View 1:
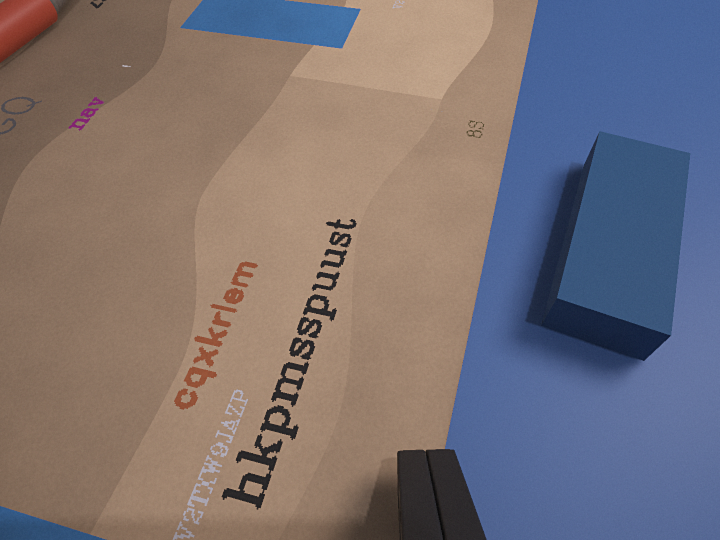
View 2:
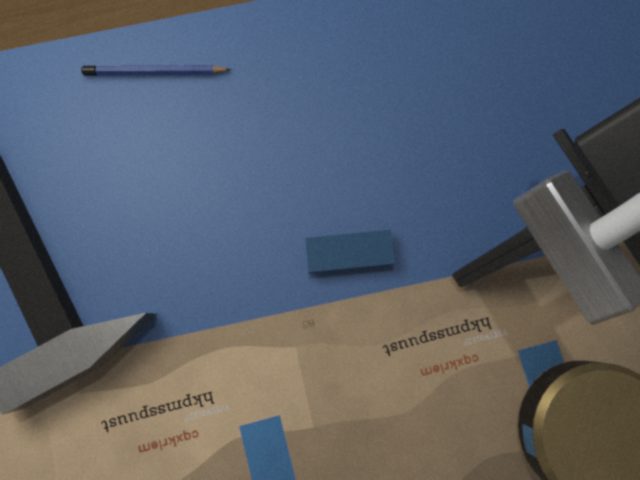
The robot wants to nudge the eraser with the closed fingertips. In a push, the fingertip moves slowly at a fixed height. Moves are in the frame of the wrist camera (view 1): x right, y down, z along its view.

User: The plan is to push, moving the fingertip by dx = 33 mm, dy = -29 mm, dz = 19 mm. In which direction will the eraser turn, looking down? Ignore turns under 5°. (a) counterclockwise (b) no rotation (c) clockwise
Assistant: b

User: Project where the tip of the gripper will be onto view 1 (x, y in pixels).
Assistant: [562, 302]
